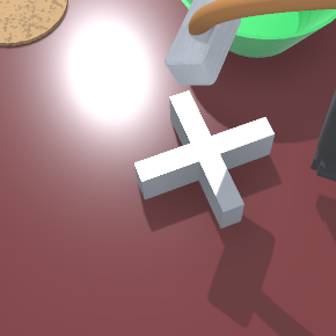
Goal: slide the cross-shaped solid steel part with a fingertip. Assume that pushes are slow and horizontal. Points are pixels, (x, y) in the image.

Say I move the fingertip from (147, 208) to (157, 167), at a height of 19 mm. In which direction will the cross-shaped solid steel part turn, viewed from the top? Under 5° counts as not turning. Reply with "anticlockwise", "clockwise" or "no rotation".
clockwise
